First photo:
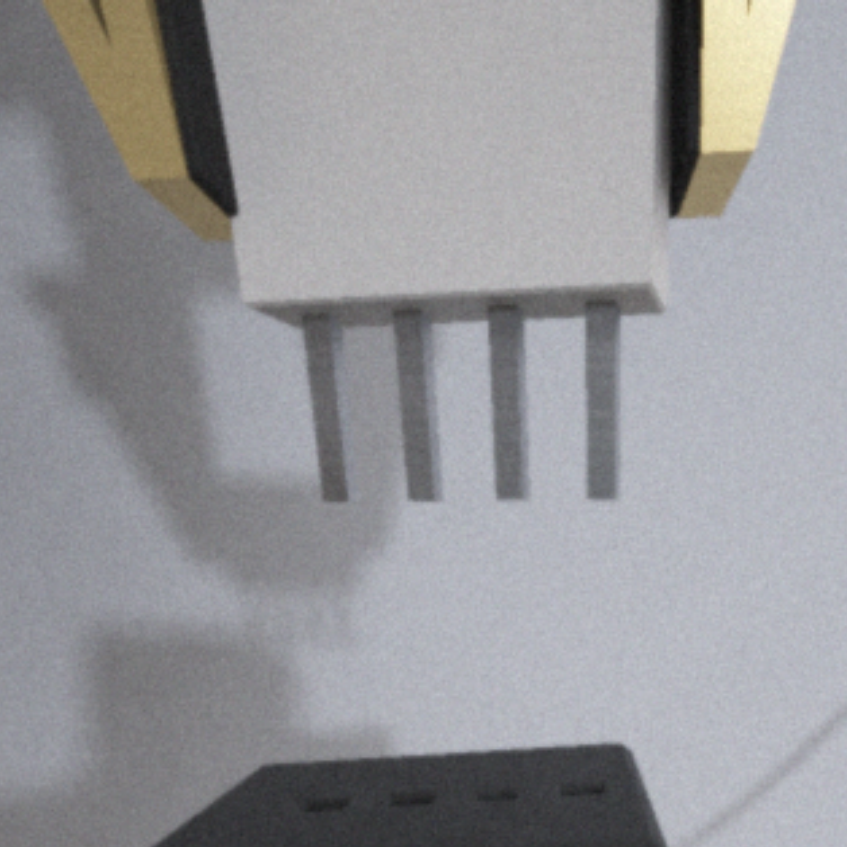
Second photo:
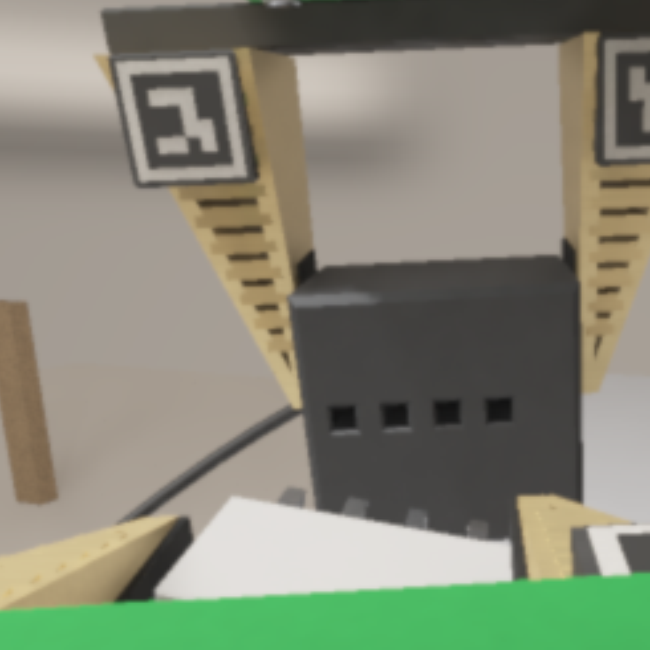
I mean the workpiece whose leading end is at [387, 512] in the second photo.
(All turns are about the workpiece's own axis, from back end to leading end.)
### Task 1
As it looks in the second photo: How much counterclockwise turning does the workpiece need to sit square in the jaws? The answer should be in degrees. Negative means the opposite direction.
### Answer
13
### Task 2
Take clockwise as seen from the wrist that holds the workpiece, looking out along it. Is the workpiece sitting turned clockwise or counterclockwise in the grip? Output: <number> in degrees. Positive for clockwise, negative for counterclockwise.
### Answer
13
